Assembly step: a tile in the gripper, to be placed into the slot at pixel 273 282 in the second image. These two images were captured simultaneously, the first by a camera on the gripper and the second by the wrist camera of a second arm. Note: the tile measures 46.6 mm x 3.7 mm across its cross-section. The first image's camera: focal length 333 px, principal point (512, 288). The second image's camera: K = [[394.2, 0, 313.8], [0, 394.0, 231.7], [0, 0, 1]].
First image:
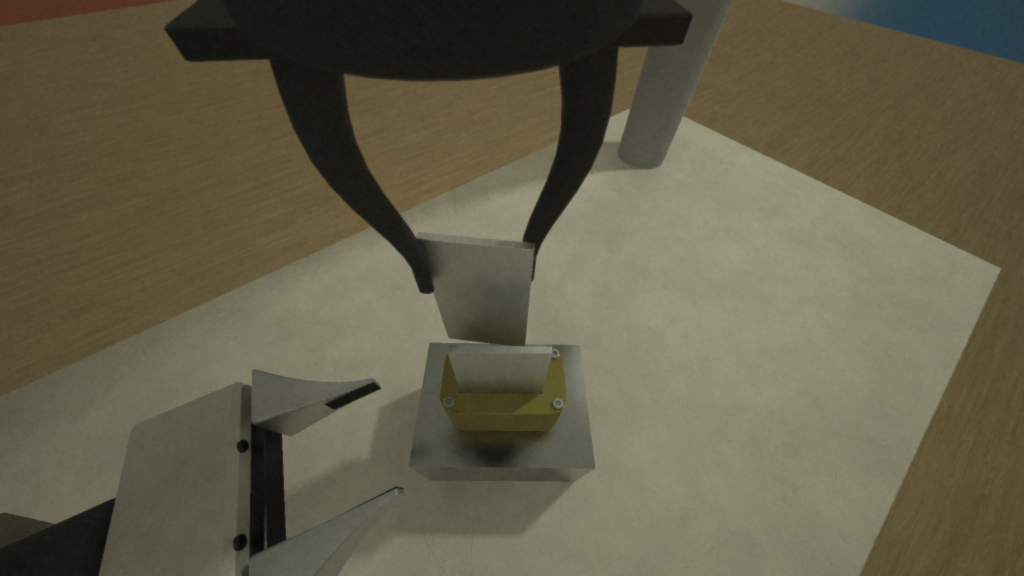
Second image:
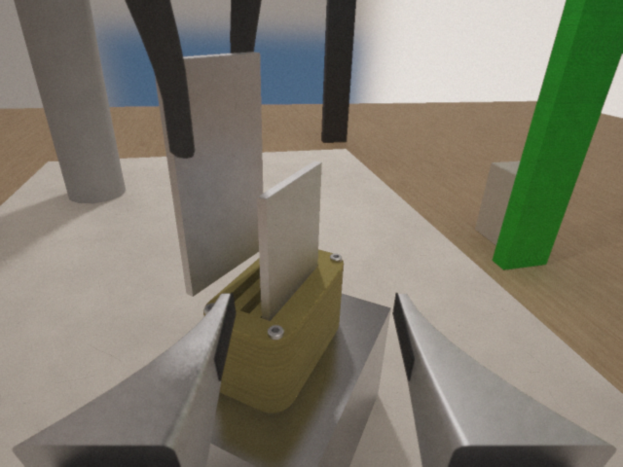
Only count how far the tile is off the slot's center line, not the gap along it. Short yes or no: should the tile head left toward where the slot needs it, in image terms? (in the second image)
No

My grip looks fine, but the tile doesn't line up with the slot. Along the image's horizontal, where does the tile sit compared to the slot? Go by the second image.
To the left of it.

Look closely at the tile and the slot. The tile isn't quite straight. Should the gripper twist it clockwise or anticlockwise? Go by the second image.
anticlockwise

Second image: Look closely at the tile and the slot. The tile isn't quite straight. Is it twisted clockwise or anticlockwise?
clockwise

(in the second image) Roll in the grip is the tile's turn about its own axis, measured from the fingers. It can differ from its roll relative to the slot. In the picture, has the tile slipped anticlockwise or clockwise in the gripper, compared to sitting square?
clockwise

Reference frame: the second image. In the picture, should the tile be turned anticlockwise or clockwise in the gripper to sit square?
anticlockwise
